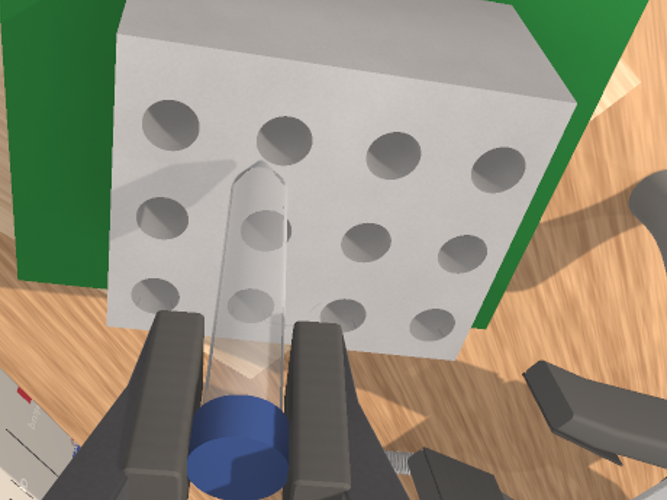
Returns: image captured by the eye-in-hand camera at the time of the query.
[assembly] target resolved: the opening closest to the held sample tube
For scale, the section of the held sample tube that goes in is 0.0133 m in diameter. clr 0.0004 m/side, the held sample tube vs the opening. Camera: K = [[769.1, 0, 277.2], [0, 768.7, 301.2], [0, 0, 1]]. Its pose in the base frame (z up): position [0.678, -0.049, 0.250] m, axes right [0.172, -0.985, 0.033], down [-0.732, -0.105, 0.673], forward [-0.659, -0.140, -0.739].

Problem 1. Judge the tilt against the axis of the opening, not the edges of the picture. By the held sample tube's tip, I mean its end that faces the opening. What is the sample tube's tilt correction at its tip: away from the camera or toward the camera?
The tip needs 2° toward the camera.
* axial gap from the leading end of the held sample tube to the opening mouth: 7.4 mm
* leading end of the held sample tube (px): (261, 166)

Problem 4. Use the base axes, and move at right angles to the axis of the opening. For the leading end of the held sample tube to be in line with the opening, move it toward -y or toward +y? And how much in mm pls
-y, 5.4 mm

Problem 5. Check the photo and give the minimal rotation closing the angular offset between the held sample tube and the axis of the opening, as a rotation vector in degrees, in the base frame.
[4, -2, 0]

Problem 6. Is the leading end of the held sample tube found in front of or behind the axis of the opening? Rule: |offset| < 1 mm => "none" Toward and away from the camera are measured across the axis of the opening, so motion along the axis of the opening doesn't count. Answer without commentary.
behind

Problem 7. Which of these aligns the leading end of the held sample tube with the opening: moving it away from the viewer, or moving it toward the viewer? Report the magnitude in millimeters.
toward, 2.1 mm

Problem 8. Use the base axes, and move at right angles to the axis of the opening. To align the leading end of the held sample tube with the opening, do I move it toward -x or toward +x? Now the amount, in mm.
+x, 3.3 mm
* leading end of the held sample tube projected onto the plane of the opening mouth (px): (260, 150)
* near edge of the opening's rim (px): (283, 116)

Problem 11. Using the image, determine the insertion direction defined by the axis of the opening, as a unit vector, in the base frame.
[0.00, 0.00, -1.00]
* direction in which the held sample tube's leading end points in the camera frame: [0.02, -0.65, 0.76]

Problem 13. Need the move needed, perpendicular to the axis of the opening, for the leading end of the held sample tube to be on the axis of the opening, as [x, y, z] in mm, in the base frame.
[3.3, -5.4, 0.0]

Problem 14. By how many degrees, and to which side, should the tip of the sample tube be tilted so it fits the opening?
3° to the left
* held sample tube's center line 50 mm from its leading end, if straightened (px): (265, 304)
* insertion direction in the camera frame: [-0.03, -0.67, 0.74]
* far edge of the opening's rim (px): (285, 165)
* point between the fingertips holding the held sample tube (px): (246, 357)
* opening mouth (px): (284, 141)
